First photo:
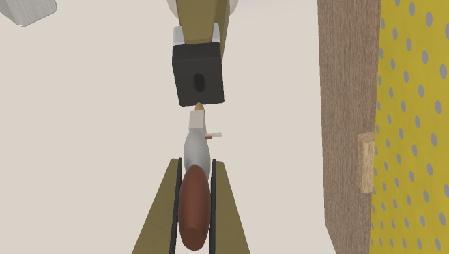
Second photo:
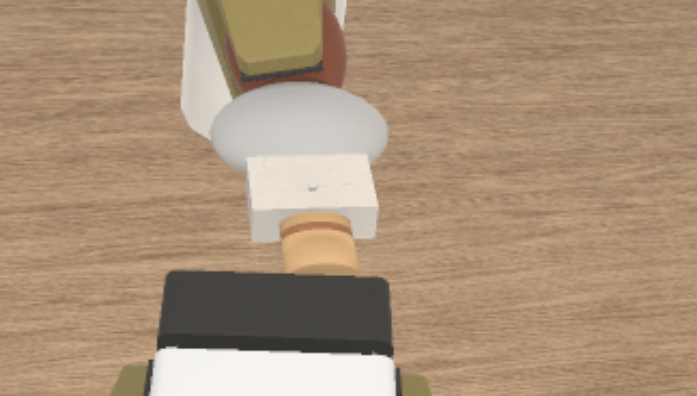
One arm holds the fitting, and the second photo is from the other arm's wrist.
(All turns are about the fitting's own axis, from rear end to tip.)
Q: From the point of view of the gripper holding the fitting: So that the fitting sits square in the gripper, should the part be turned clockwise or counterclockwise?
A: Clockwise

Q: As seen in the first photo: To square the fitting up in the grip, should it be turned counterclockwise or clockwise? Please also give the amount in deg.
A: Clockwise, 8 degrees

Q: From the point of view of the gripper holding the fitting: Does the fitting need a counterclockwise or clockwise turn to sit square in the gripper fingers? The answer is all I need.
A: Clockwise
